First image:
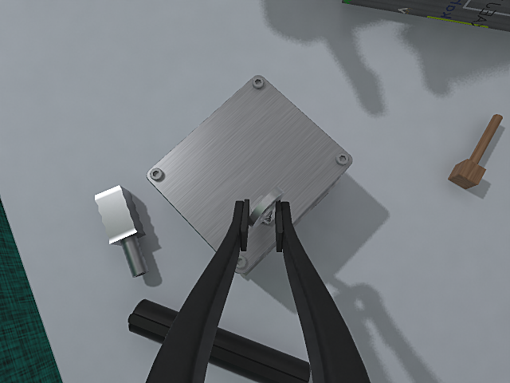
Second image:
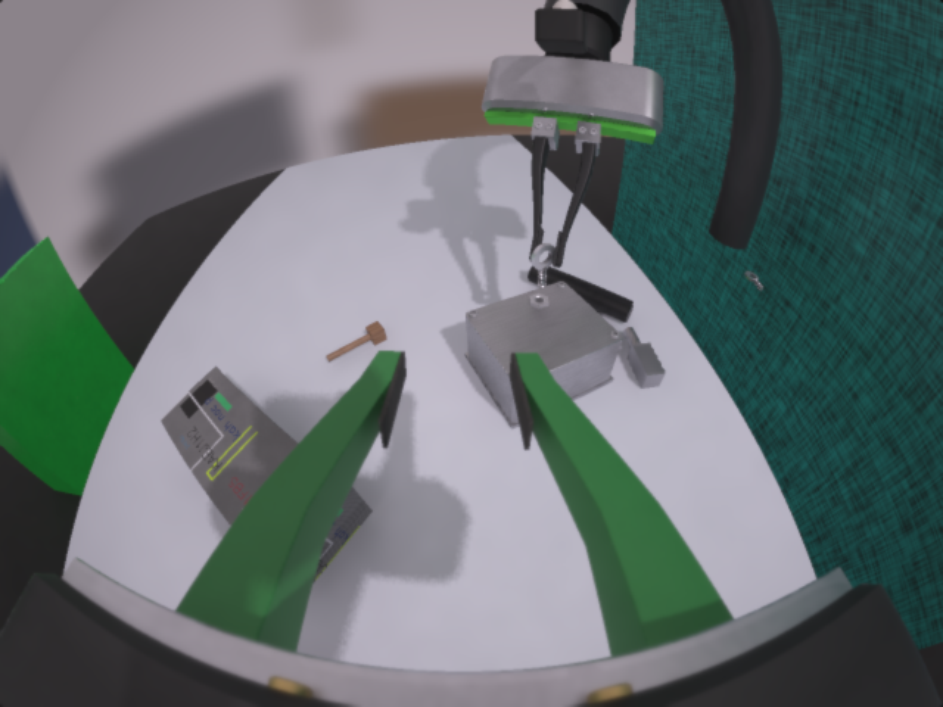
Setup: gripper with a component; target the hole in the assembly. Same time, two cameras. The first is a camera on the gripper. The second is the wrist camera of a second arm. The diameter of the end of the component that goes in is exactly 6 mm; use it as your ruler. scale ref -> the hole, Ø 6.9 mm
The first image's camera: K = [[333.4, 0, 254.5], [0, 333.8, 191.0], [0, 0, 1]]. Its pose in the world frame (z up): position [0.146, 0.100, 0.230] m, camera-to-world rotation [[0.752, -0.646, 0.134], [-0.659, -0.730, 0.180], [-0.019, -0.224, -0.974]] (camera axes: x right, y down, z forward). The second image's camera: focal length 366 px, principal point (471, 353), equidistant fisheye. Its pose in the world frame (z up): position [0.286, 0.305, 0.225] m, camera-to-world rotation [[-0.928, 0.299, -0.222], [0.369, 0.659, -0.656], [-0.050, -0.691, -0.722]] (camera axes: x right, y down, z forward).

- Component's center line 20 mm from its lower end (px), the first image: (265, 210)
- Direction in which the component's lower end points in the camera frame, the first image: [0.02, 0.26, 0.97]
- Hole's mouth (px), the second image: (539, 299)

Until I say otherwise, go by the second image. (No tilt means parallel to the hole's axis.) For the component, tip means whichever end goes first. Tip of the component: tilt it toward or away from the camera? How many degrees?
Toward, 2°

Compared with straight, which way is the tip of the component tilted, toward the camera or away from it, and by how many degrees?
Away from the camera, 2°
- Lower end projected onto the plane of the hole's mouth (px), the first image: (264, 221)
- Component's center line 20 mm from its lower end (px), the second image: (543, 262)
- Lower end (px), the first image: (265, 218)
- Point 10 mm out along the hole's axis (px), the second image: (540, 288)
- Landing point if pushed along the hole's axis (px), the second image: (540, 294)
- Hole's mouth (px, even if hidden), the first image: (264, 209)

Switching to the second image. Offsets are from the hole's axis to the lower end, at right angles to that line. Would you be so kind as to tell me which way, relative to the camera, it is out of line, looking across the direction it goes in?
Away from the camera

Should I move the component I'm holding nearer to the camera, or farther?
I should move it nearer.
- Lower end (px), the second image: (541, 285)
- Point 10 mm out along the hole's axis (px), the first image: (265, 205)
